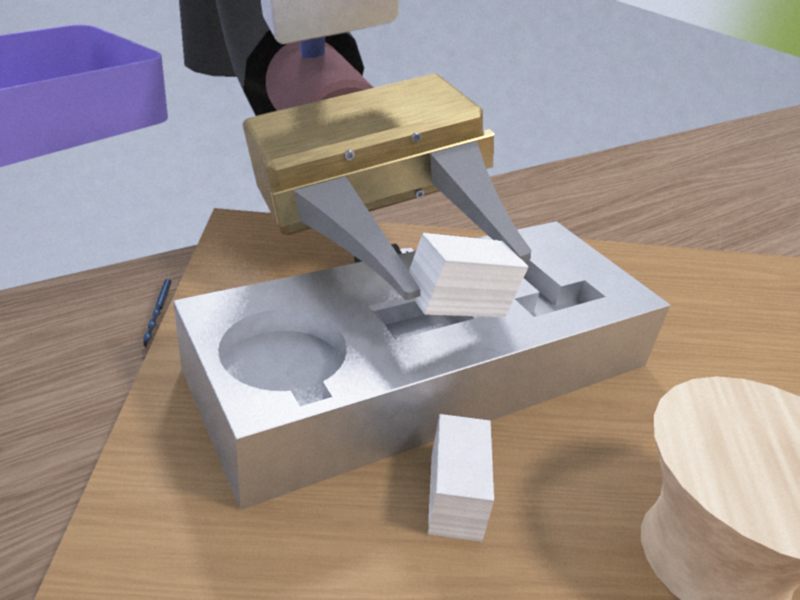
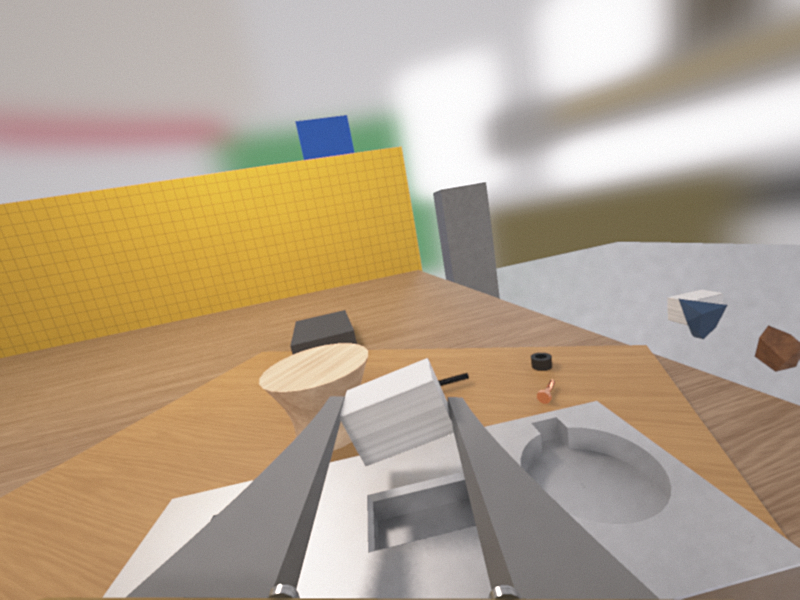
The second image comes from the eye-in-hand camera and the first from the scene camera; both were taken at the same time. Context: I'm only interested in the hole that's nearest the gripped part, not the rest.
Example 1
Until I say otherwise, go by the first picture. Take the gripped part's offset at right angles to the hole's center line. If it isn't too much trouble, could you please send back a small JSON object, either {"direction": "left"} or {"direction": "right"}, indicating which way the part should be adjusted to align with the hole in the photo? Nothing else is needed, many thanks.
{"direction": "left"}
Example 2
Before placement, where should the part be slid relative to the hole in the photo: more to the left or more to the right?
It should be slid more to the left.
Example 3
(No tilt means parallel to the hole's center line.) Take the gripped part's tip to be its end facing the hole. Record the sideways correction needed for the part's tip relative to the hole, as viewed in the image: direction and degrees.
Right, 10.9°
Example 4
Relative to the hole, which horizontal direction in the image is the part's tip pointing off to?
Left
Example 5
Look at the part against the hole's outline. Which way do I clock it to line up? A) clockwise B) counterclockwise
B
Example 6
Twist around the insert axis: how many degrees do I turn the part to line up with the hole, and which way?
6.0°, counterclockwise
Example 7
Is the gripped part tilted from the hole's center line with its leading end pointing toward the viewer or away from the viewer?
Toward
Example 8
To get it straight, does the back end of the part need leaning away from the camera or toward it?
Toward the camera
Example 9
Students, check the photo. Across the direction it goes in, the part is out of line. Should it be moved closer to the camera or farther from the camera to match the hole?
Farther
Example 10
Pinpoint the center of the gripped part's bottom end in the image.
(454, 302)
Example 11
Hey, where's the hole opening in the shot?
(425, 311)
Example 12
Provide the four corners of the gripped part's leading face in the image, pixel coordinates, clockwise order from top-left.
(403, 286), (481, 290), (505, 317), (424, 315)
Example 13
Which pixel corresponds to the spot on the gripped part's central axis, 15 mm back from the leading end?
(467, 270)
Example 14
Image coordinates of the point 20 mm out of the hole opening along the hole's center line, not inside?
(430, 273)
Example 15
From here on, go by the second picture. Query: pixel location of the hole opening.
(424, 507)
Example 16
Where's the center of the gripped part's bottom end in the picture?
(409, 434)
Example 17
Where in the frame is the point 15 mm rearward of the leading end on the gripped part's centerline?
(395, 404)
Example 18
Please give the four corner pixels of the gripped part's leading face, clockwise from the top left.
(369, 435), (448, 404), (456, 432), (365, 467)
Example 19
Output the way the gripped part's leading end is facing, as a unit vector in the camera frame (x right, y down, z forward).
[0.40, 0.89, 0.22]
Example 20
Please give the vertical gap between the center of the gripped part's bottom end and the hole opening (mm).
18.4
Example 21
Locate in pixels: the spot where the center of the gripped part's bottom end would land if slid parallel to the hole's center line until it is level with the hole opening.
(416, 471)
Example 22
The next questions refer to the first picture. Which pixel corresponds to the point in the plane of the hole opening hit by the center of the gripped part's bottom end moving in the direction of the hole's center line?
(448, 337)
